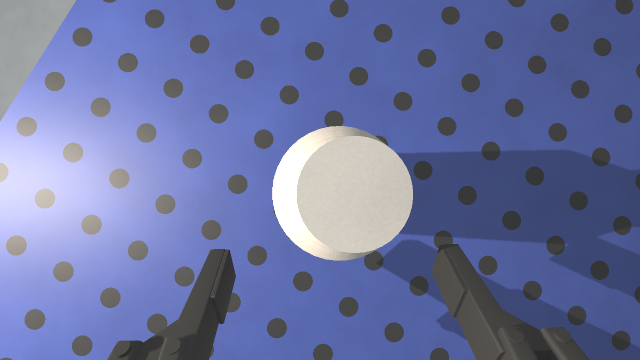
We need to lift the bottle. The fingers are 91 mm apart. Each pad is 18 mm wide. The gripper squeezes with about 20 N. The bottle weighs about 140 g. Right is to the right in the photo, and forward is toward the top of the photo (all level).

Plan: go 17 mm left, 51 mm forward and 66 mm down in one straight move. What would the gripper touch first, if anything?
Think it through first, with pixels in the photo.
Path of the gripper's tip: [335, 260] to [301, 161]
Height above the table: 62 mm to -4 mm
After 75 mm, a finger hits the table at [232, 182].
Answer: The table
